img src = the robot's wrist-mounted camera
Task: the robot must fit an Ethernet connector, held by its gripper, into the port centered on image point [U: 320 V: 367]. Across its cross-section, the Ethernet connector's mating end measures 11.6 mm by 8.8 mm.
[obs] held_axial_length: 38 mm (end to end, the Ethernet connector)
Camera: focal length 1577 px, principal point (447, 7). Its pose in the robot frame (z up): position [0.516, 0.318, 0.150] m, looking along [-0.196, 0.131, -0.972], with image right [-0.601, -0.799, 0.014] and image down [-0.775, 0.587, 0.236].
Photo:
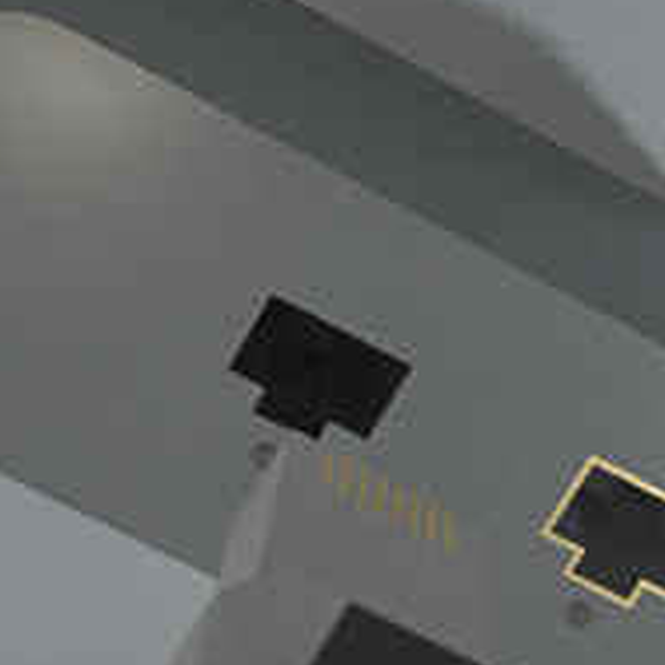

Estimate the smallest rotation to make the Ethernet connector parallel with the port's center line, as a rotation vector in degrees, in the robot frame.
[1, -2, 0]
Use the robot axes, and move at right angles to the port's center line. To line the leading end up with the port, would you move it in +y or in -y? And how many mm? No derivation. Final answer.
+y, 9 mm
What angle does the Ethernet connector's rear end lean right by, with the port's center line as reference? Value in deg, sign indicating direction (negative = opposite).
-2
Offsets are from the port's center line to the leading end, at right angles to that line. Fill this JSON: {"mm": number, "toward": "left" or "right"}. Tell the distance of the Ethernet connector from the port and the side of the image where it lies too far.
{"mm": 4, "toward": "right"}
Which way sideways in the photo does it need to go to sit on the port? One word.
left
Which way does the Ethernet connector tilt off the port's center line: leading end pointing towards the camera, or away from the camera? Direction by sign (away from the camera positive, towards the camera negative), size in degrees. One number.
0
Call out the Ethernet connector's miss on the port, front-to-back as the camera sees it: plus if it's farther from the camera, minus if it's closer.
-9 mm
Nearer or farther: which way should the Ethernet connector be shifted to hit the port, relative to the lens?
Farther
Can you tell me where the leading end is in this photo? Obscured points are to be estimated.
(360, 526)
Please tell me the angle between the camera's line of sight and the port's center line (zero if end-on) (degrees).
27 degrees
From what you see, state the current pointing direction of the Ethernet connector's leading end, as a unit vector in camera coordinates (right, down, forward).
[0.02, -0.23, 0.97]
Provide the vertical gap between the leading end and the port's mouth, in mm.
36 mm
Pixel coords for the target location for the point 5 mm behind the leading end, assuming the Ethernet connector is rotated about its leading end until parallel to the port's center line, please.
(356, 583)
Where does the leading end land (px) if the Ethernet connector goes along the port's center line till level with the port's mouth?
(379, 259)
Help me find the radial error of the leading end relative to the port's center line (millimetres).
10 mm
